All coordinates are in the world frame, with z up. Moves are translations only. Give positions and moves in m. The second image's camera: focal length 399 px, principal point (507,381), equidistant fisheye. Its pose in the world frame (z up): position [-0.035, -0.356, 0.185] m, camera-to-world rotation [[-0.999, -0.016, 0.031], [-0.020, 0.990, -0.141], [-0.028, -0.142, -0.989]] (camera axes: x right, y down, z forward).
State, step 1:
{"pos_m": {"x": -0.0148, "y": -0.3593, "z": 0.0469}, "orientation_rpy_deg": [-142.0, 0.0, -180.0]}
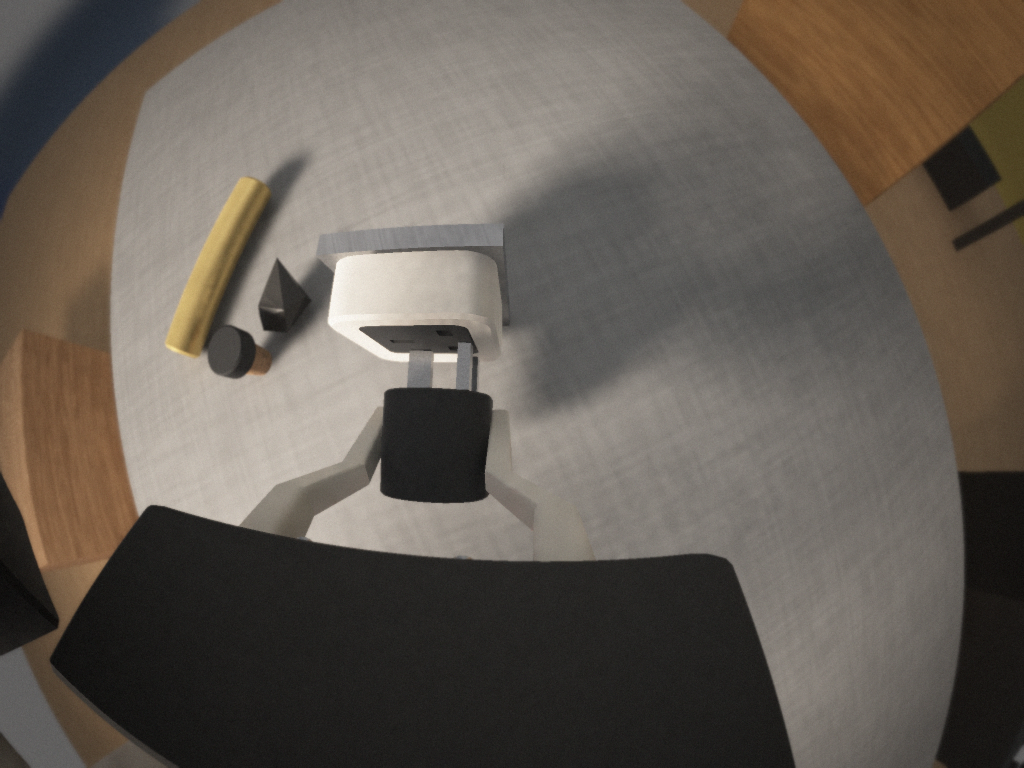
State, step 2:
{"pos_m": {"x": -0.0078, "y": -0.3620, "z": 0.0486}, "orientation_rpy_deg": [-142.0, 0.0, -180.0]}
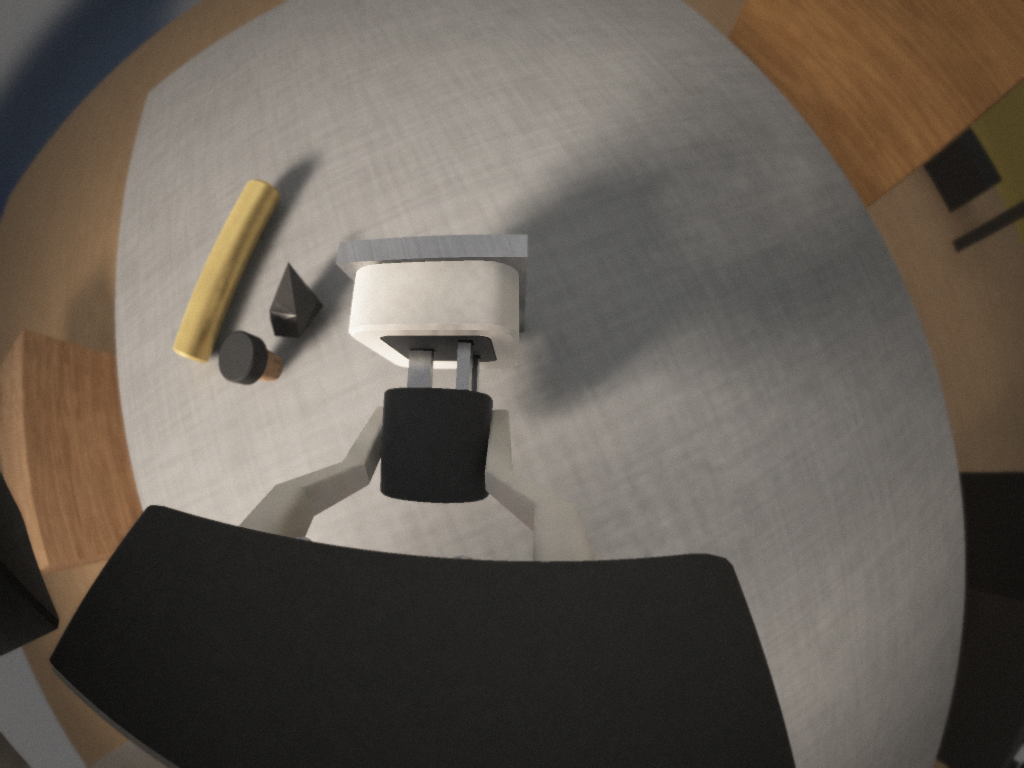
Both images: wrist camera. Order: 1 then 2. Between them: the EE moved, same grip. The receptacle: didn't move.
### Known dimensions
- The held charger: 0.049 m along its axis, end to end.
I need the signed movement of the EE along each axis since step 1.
{"x": 0.0070, "y": -0.0027, "z": 0.0017}
